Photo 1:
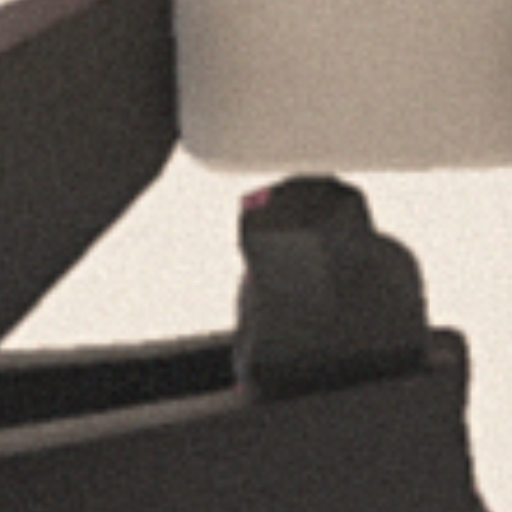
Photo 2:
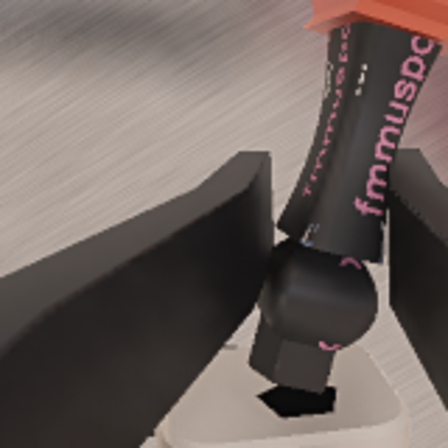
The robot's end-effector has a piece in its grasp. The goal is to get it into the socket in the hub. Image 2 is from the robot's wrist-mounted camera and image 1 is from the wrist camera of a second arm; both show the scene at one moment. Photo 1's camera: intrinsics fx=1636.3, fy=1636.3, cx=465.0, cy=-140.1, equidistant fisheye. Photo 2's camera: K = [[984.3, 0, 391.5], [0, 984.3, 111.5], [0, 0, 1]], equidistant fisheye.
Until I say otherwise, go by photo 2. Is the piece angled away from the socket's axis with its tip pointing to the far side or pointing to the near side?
near side

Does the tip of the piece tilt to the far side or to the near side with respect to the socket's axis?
near side

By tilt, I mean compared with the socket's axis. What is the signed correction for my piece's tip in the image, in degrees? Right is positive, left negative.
15°

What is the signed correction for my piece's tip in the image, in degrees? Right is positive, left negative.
15°

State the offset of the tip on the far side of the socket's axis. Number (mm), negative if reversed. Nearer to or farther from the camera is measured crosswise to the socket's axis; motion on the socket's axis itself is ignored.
-4.7

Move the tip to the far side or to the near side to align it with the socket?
far side
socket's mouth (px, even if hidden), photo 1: (339, 132)
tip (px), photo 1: (292, 202)
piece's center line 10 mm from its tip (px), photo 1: (322, 293)
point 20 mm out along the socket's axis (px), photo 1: (350, 343)
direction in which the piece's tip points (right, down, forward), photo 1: [-0.22, -0.93, -0.30]
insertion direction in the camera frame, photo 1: [-0.04, -1.00, 0.00]
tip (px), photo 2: (290, 378)
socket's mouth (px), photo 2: (299, 398)
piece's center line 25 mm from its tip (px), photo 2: (334, 214)
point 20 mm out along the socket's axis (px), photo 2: (299, 277)
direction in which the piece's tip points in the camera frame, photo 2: [-0.26, 0.96, -0.07]
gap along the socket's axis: 5.9 mm
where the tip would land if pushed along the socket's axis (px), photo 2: (290, 413)
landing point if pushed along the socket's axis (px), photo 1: (289, 137)
